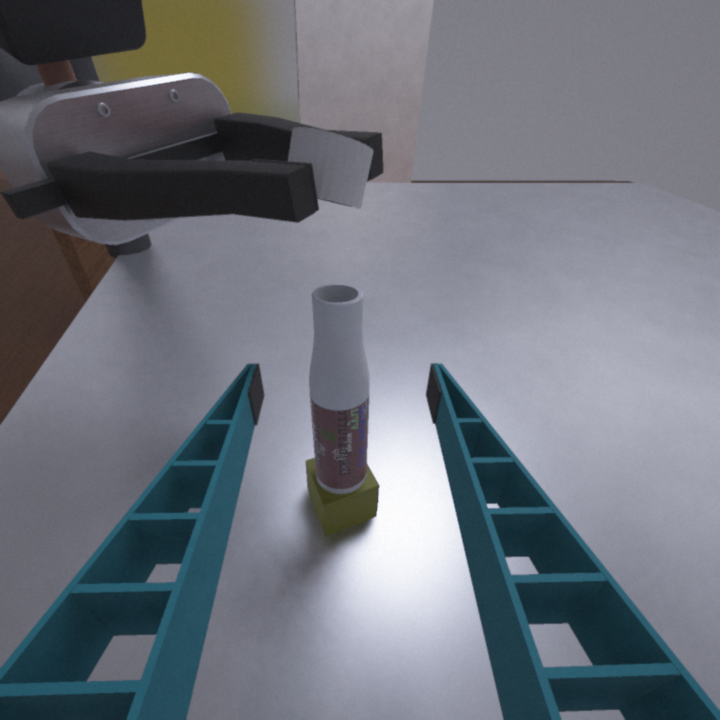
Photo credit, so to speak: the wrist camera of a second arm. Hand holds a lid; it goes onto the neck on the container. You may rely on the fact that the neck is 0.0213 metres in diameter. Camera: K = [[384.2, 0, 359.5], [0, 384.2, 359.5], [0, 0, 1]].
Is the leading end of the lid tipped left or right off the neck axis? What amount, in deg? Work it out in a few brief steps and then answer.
Leading end at (322, 199)
10 mm back along its center line: (328, 169)
If it were straight, that would be at (321, 168)
The difference has a component of 6.6 px right
At about 2.91 px/mm, that's 6.6 / 2.91 = 2.3 mm
Its rear end leans asin(2.3 / 10) = 13° that way, so its leading end points left
Answer: 13° left

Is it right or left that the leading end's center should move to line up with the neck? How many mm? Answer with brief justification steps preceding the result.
Leading end at (322, 199), neck at (337, 293)
Gap along the axis ≈ 36.6 mm
Pushed straight on, it lands at (326, 294)
Its miss has a component of 10.9 px left
Scale that way ≈ 2.44 px/mm
Offset = 10.9 / 2.44 = 4.5 mm
Answer: 4.5 mm right

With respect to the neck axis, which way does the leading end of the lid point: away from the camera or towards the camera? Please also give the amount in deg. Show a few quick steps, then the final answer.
If it were straight, the lid would be seen about 78° from end-on
It's seen about 91° from end-on
Its rear end leans 91 - 78 = 13° away from the camera, so its leading end points towards the camera
Answer: 13° towards
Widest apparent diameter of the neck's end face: 49 px
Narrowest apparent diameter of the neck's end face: 21 px
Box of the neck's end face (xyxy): [312, 283, 362, 304]
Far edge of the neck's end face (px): (336, 283)
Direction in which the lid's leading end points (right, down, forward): [-0.22, 0.92, 0.33]
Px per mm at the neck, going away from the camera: 1.0
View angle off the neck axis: 66°
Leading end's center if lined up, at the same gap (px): (335, 199)
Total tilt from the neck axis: 19°
